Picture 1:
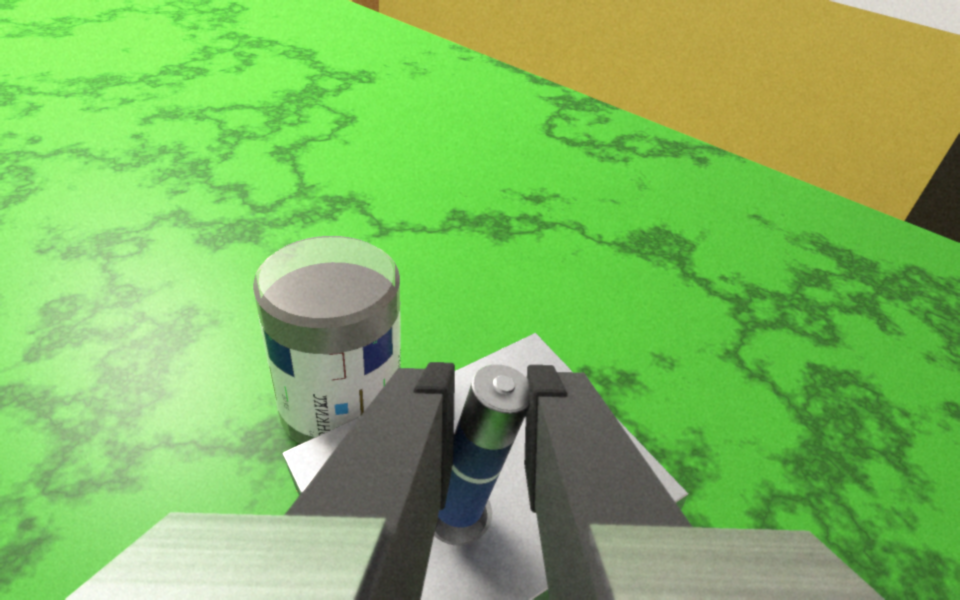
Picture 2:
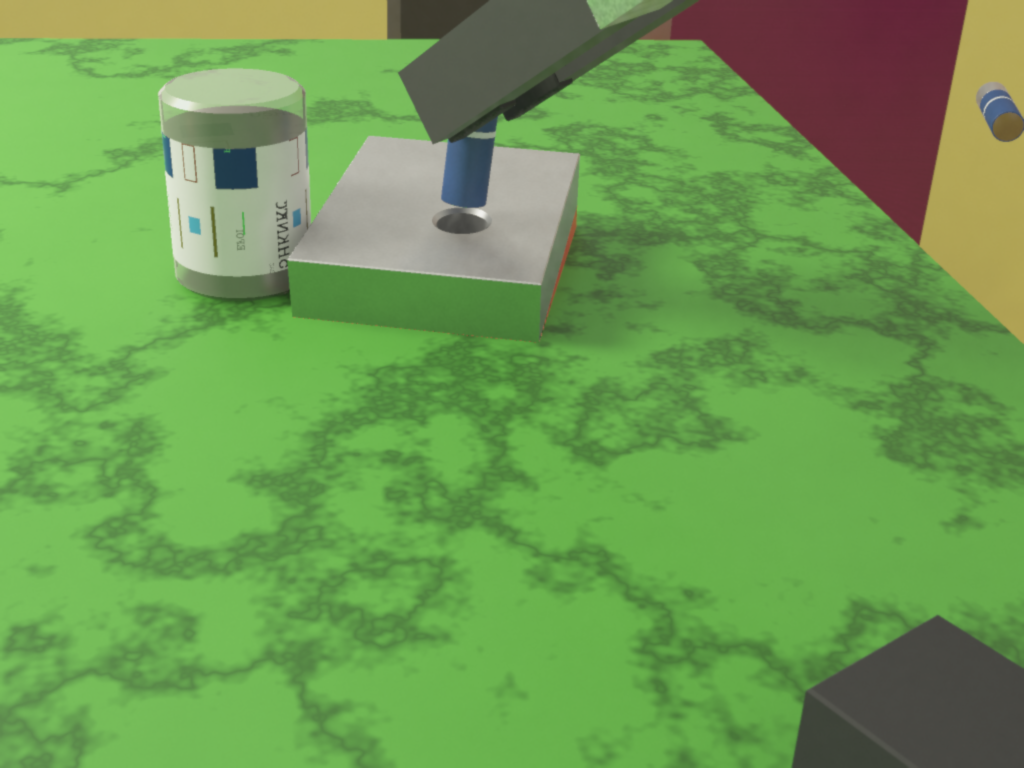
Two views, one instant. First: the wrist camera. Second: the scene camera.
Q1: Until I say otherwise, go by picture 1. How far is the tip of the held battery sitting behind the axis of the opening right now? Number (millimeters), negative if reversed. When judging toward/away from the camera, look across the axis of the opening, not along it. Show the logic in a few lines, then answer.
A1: Picture 1: leading end at (457, 504), opening at (458, 513)
Picture 2: leading end at (463, 202), opening at (462, 220)
Let g be the gap along the axis, d the offset away from picture 1's camera, and s the offset to the right in picture 1
s ≈ -0.2 mm
In picture 1 it looks 2.4 mm out along the axis: 0.47 g + 0.89 d = 2.4
In picture 2 it looks 5.6 mm out along the axis: 0.9 g + 0.28 d + 0.34 s = 5.6
Solving: g = 6.5 mm, d = -0.8 mm
Answer: -0.8
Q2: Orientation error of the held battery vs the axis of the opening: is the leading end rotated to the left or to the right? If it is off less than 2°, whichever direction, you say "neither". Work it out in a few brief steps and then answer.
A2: Leading end at (457, 504)
50 mm back along its center line: (503, 386)
If it were straight, that would be at (452, 390)
The difference has a component of 51.0 px to the right
At about 4.49 px/mm, that's 51.0 / 4.49 = 11.4 mm
Its back end leans asin(11.4 / 50) = 13° that way, so its leading end points to the left
Answer: left
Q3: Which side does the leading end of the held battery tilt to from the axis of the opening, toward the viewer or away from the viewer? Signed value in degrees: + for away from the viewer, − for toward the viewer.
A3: -2
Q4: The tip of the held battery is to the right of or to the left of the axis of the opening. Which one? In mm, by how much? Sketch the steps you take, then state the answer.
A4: Leading end at (457, 504), opening at (458, 513)
Gap along the axis ≈ 6.6 mm
Pushed straight in, it lands at (458, 515)
Its miss has a component of 0.8 px to the left
Scale that way ≈ 3.54 px/mm
Offset = 0.8 / 3.54 = 0.2 mm
Answer: left, 0.2 mm
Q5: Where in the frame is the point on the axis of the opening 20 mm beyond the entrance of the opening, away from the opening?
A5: (457, 475)
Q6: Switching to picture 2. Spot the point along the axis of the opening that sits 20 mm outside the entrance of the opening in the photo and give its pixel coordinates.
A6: (462, 161)
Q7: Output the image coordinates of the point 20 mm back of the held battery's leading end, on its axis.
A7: (471, 138)
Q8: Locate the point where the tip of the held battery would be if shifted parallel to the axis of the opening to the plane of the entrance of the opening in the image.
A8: (463, 221)
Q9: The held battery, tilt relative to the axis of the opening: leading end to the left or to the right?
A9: left
